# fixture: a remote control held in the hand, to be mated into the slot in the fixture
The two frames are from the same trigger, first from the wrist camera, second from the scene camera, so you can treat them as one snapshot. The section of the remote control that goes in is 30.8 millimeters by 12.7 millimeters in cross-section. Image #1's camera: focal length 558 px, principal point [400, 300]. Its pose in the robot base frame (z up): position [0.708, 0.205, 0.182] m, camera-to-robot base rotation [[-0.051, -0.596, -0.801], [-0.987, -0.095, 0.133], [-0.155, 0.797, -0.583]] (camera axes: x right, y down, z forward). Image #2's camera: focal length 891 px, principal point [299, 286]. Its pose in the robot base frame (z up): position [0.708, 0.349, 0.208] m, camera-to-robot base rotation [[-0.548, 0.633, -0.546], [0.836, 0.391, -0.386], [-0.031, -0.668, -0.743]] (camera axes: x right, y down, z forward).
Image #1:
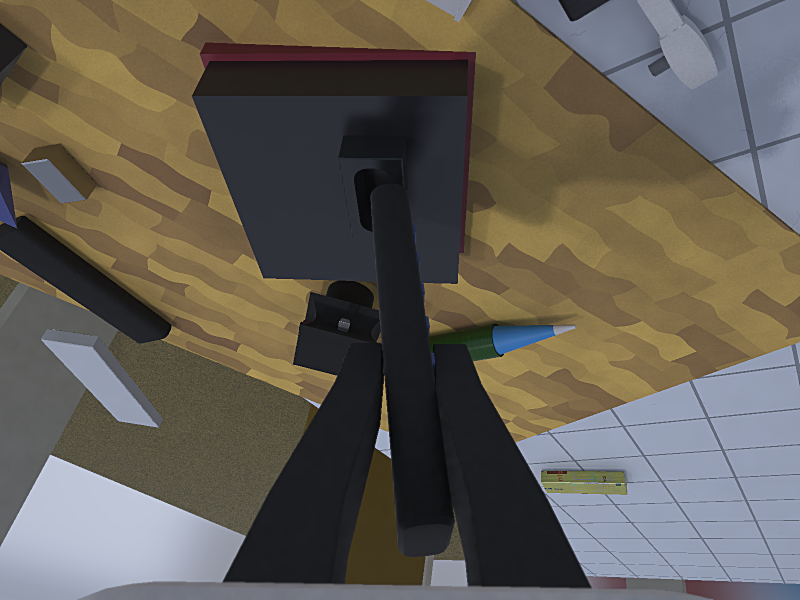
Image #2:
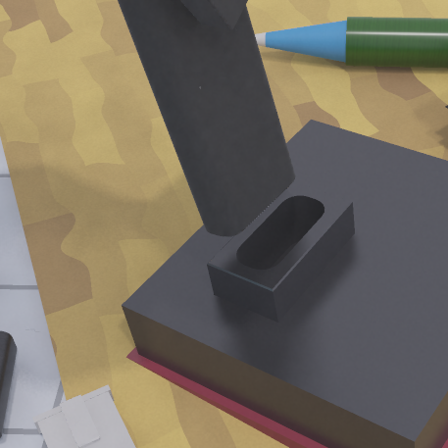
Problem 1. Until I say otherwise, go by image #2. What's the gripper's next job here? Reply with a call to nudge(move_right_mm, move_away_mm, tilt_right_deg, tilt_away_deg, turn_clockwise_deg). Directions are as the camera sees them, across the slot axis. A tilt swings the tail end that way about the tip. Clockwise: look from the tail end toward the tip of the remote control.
nudge(6.6, -2.1, 7, -6, -2)
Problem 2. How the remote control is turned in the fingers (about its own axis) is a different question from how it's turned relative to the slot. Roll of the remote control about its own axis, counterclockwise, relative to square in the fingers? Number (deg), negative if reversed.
0
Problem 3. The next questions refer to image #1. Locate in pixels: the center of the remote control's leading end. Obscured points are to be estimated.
[389, 215]
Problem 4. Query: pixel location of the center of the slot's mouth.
[375, 202]
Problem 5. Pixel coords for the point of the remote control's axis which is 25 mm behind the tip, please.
[395, 270]
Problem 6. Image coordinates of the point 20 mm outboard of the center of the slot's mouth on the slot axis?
[369, 243]
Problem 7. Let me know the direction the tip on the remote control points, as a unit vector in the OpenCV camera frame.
[-0.09, -0.79, 0.60]
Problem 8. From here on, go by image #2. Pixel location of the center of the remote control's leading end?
[252, 204]
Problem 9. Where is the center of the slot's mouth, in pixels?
[281, 231]
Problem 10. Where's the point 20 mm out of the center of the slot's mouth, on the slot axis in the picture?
[272, 173]
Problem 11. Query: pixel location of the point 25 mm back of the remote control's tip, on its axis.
[225, 124]
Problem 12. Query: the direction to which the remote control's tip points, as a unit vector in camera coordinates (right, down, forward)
[0.23, 0.74, 0.63]
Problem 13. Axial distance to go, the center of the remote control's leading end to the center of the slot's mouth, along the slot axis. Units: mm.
9 mm
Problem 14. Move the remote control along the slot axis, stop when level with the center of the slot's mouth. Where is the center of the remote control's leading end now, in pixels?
[256, 229]
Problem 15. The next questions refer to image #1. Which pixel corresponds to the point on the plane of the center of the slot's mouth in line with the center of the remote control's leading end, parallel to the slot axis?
[392, 197]
